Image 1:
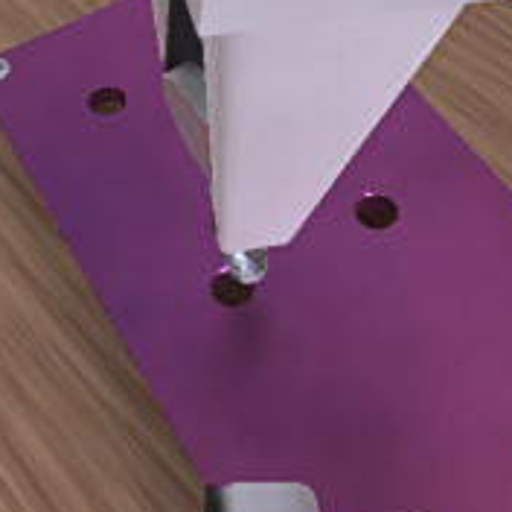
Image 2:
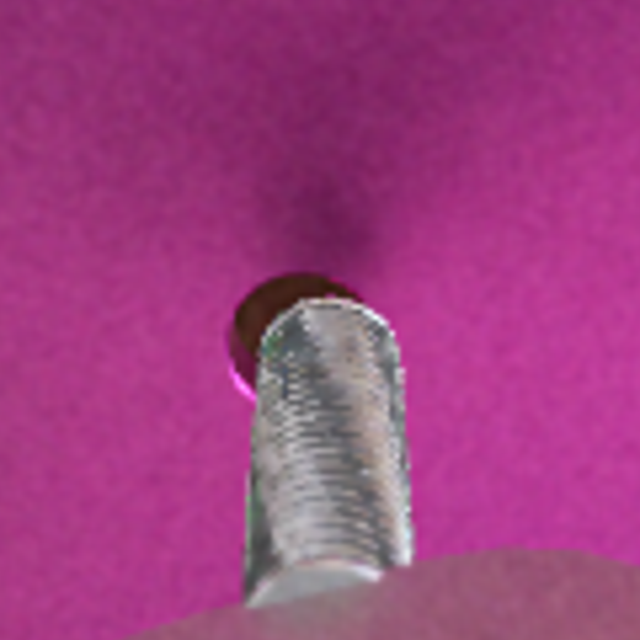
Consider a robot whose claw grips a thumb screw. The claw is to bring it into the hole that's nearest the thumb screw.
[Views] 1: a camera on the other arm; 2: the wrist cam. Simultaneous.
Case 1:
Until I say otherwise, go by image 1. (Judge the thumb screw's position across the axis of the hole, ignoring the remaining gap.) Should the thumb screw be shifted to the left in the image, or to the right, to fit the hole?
It should be shifted to the left.
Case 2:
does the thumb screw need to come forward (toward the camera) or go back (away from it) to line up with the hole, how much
back, 1.0 mm
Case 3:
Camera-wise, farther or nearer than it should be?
Nearer
